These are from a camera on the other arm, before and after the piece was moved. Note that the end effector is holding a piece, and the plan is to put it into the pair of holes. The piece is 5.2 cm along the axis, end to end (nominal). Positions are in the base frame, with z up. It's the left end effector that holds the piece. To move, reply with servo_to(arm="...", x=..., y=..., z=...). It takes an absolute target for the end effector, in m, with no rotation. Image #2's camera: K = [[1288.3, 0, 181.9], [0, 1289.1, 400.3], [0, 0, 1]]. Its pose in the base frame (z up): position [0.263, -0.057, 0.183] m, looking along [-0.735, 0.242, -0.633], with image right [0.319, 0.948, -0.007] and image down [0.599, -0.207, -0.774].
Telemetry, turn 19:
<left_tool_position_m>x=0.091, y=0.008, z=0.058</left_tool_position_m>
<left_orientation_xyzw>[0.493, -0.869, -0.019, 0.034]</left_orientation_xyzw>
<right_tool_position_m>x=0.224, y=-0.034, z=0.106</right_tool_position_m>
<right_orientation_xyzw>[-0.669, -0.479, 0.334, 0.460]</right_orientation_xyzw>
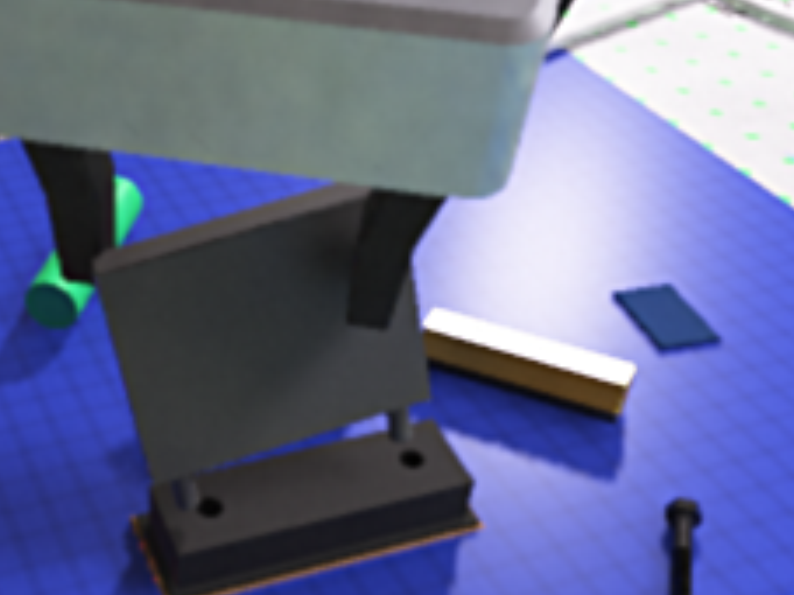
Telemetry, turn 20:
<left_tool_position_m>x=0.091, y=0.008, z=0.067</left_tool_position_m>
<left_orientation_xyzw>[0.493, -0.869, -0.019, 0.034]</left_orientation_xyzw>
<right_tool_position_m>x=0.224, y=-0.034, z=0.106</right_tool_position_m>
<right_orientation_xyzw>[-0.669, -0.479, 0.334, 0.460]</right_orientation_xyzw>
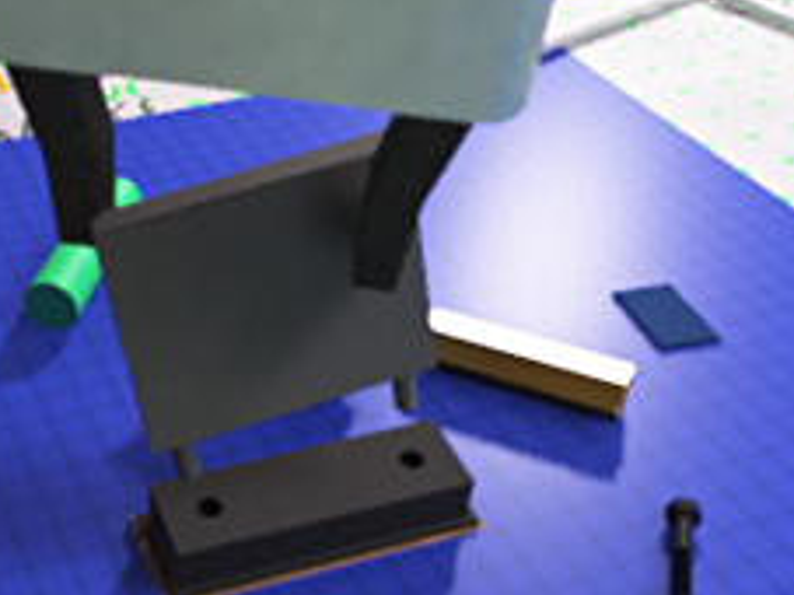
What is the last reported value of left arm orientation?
[0.493, -0.869, -0.019, 0.034]
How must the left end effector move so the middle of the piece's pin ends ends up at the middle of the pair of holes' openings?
servo_to(arm="left", x=0.088, y=0.013, z=0.053)
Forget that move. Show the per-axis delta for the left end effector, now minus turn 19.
x=0.000, y=0.000, z=0.009
